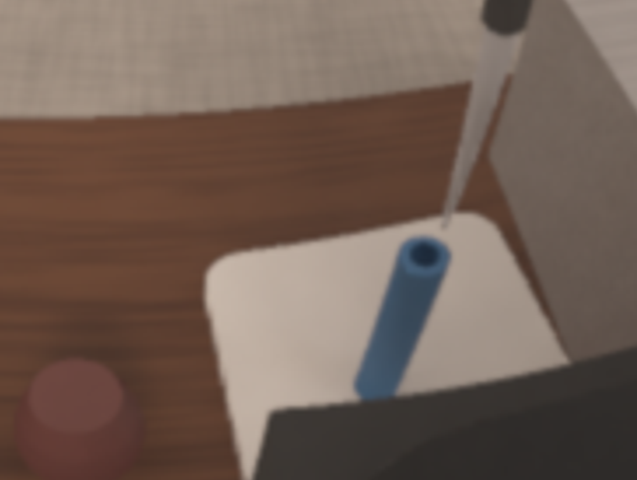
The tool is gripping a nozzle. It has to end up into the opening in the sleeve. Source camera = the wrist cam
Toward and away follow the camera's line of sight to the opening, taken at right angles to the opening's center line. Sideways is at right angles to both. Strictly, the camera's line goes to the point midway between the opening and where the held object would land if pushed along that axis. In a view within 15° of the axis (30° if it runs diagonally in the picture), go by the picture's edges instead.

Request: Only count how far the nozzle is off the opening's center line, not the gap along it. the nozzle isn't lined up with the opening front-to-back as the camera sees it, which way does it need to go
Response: back, away from the camera

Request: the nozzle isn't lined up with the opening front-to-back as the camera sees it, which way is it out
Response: forward, toward the camera

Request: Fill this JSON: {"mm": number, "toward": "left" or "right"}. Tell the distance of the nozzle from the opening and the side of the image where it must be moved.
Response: {"mm": 1.7, "toward": "left"}
